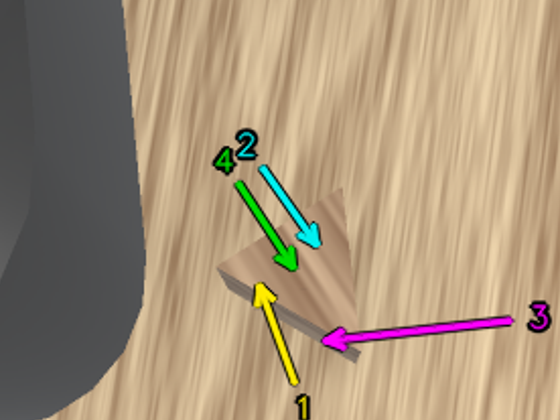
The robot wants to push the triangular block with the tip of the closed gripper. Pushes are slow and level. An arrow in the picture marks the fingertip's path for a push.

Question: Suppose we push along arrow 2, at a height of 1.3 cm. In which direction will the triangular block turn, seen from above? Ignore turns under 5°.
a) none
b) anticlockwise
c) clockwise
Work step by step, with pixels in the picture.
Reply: The push goes from [263, 168] to [316, 243].
In the picture, it goes mostly down.
The center of mass is at [307, 280].
The push's line passes right of the center of mass.
Pushing down, right of the center of mass, turns it clockwise.
Answer: c
